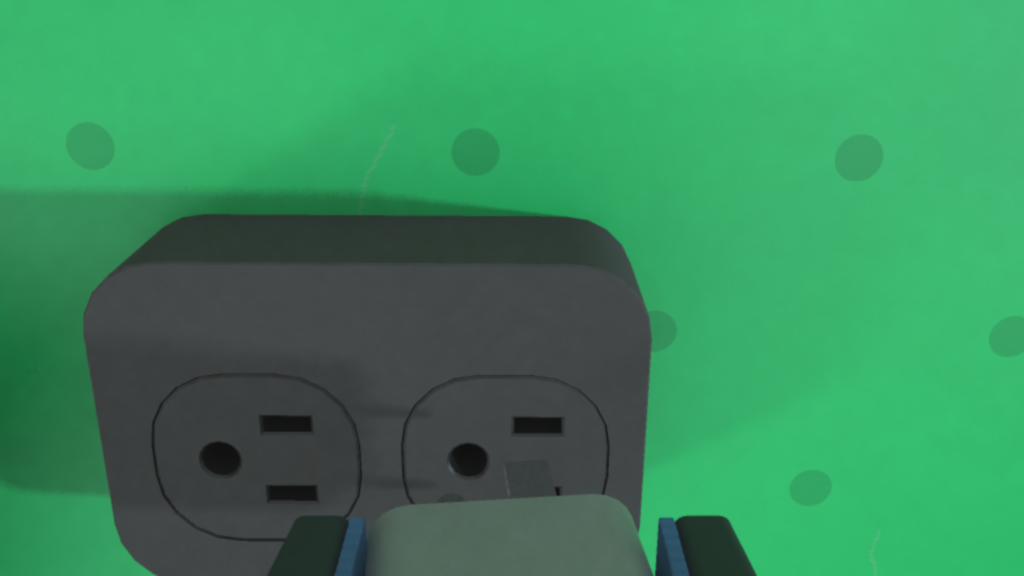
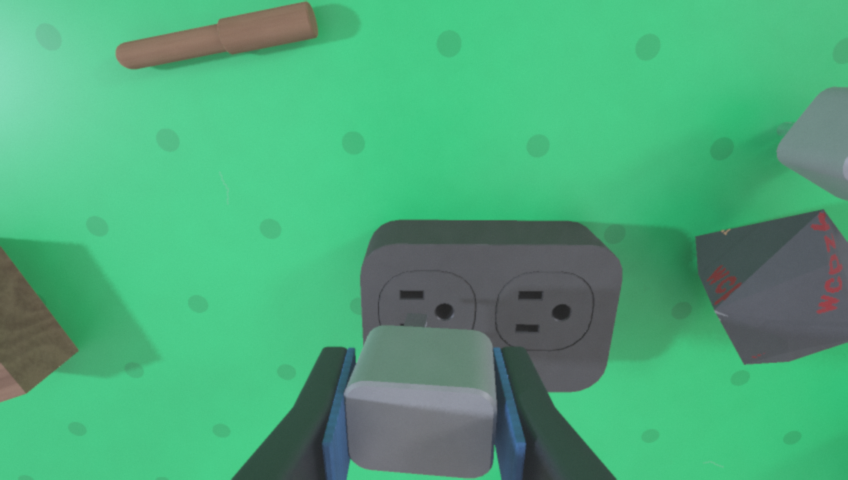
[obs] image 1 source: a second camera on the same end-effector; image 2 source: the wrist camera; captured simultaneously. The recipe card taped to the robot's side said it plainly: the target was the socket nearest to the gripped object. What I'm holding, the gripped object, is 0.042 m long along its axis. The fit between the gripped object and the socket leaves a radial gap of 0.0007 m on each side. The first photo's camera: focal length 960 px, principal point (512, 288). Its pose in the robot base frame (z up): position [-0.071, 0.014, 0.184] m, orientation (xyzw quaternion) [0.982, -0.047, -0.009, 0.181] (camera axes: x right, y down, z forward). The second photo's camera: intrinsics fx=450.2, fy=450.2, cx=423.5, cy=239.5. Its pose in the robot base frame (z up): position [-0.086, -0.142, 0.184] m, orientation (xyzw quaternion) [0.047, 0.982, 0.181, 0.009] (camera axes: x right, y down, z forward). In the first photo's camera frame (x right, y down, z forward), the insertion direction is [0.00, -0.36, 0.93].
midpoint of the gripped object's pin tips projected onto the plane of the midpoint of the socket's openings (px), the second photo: (433, 313)
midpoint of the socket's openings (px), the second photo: (427, 312)
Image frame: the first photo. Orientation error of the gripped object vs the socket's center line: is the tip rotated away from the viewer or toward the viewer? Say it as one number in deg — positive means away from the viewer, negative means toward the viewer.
-1
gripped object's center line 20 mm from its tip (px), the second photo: (427, 373)
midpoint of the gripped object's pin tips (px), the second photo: (434, 333)
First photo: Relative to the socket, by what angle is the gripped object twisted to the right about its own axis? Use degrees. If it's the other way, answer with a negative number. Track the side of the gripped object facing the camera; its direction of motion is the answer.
0
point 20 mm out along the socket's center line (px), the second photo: (427, 346)
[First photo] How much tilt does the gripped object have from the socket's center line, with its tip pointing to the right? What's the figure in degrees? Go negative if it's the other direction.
-6
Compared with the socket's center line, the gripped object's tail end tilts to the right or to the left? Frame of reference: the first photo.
right
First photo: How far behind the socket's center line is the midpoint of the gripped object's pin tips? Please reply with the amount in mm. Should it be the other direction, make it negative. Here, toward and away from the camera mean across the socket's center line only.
-0.6
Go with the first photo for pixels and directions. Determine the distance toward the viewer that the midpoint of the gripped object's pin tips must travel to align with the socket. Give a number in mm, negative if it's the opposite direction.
-0.6
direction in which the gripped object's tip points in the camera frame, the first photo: [-0.10, -0.37, 0.92]
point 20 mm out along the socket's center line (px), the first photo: (504, 536)
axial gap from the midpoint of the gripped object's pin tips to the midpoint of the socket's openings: 12.5 mm
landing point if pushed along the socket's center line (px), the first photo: (492, 458)
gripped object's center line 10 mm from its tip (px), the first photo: (496, 544)
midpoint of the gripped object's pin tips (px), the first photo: (490, 502)
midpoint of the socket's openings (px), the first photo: (505, 461)
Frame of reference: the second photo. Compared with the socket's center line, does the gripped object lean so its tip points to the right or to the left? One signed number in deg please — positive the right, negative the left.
6
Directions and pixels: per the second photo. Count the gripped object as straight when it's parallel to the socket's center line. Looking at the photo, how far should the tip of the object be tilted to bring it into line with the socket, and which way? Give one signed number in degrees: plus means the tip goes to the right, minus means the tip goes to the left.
-6°
